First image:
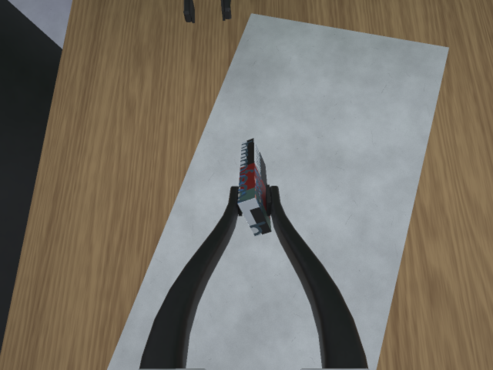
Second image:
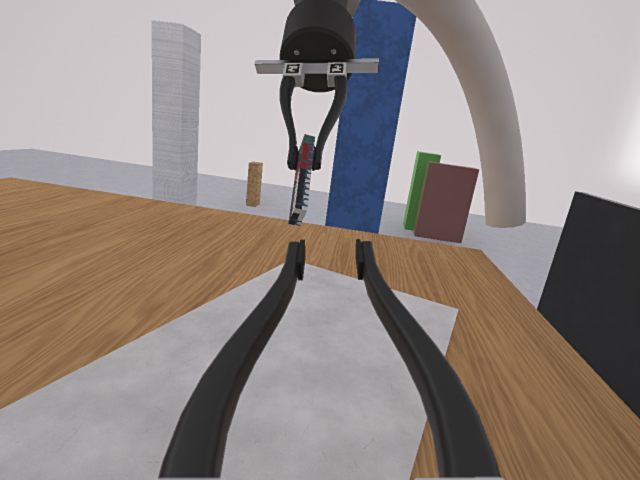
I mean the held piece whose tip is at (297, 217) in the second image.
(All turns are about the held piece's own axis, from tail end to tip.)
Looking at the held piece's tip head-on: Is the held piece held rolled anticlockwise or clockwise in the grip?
clockwise
